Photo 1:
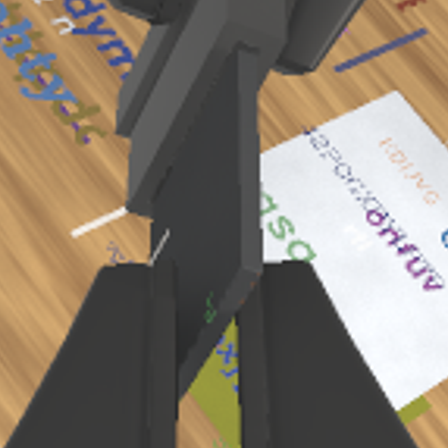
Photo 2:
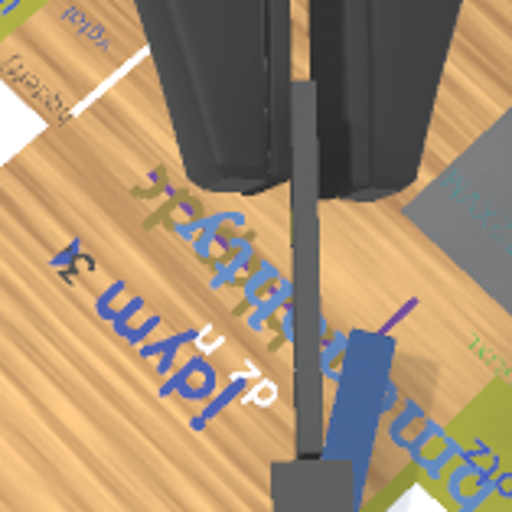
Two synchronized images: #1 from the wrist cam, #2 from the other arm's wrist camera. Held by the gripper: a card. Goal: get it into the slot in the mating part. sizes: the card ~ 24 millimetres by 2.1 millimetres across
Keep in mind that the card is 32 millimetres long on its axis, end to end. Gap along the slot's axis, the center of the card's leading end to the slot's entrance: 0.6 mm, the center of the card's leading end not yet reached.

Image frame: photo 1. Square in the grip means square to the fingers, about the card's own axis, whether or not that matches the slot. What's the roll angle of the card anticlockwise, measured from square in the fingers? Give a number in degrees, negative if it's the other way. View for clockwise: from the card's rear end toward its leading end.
-24

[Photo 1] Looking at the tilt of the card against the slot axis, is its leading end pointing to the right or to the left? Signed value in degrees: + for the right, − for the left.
0

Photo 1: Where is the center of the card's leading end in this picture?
(202, 133)

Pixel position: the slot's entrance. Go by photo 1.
(202, 130)

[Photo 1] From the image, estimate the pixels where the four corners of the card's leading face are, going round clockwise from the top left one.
(238, 48), (256, 54), (169, 211), (151, 206)

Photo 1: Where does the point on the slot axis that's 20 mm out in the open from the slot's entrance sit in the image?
(201, 258)

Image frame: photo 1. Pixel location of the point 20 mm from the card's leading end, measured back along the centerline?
(200, 263)

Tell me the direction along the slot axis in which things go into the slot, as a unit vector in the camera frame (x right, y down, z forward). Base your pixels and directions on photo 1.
[-0.01, -0.66, 0.75]

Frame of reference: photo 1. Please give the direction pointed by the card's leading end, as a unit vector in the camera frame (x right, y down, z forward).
[-0.01, -0.66, 0.75]

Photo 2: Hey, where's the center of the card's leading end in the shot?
(308, 461)

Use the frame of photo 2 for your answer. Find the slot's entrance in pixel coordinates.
(308, 468)

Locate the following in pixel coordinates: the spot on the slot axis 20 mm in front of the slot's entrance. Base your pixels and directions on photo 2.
(303, 252)

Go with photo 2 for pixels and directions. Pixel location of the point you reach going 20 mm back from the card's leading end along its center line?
(304, 247)

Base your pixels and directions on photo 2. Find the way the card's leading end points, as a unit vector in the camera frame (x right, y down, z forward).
[0.02, 1.00, -0.02]

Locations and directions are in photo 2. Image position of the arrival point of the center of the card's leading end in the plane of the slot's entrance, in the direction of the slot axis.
(308, 468)

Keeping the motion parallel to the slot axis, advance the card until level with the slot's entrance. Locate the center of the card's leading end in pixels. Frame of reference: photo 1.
(202, 130)

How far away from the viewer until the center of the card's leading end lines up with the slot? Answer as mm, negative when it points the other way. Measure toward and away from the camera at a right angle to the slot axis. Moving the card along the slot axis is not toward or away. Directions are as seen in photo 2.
0
